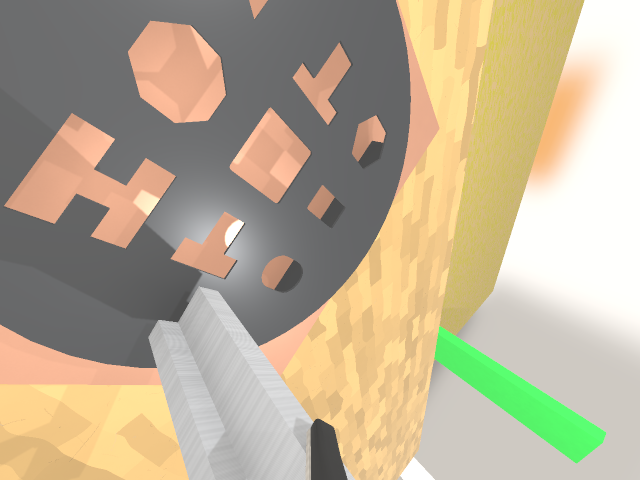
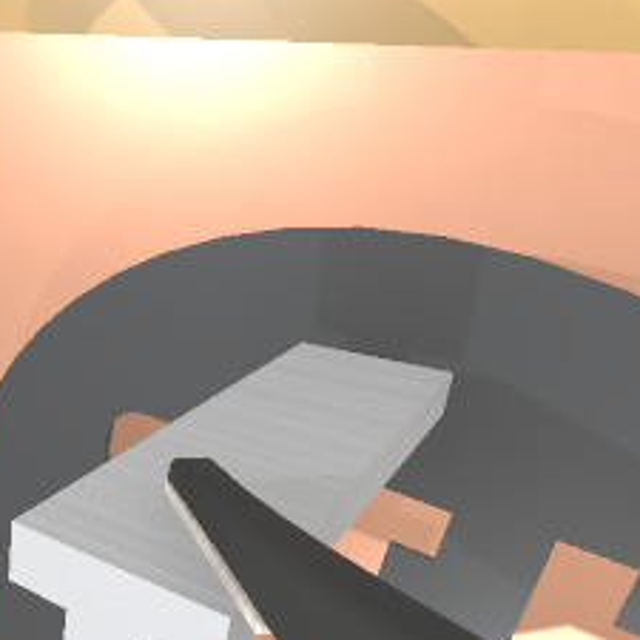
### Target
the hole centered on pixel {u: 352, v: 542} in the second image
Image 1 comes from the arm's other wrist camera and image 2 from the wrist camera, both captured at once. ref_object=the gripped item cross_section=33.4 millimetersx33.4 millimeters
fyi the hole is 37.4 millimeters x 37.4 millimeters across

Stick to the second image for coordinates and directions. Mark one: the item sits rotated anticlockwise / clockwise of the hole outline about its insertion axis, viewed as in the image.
anticlockwise

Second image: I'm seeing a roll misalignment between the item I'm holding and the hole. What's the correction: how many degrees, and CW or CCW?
4.1° CW

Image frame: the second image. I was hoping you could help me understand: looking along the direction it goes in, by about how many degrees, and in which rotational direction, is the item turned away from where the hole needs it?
4.1° counterclockwise

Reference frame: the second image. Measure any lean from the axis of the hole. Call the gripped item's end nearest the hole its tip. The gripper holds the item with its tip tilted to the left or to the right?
The tip is tilted to the left.

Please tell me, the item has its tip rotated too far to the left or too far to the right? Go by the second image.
Too far to the left.

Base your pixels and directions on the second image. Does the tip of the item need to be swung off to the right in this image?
Yes.

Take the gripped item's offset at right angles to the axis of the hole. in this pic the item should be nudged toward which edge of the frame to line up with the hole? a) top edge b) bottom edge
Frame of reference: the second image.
b

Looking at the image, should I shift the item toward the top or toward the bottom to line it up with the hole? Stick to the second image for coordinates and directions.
Shift it toward the bottom of the image.
